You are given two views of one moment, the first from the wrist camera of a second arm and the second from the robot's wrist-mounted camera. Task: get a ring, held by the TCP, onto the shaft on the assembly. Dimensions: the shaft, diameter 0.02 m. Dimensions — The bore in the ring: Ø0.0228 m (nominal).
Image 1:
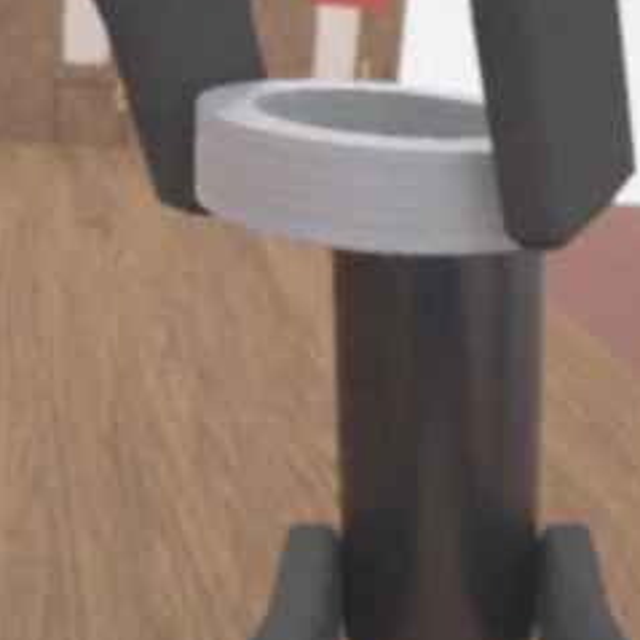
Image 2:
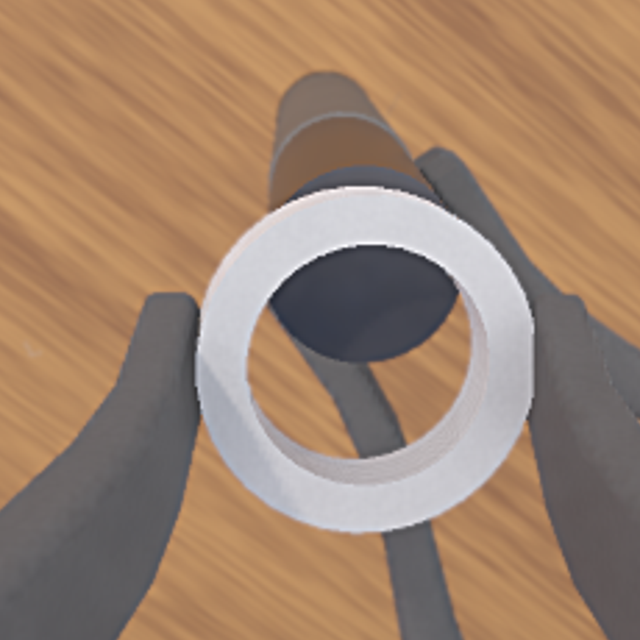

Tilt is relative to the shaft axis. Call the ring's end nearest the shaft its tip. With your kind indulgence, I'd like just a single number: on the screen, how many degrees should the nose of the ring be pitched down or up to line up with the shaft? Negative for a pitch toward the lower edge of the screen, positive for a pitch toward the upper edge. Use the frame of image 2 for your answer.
+2.2°

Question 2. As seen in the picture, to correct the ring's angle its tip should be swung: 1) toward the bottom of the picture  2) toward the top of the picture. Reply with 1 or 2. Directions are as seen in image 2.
2

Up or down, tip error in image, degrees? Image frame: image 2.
Down 2.2°

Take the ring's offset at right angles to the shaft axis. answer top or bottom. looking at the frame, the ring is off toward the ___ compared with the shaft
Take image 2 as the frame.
bottom

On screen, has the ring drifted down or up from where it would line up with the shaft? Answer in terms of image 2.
Down

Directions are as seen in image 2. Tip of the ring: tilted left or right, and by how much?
Left by 4.5°

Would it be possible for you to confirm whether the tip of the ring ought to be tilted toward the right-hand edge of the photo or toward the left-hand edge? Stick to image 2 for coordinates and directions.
It ought to be tilted toward the right-hand edge.

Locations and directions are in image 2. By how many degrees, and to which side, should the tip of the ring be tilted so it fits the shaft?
4.5° to the right
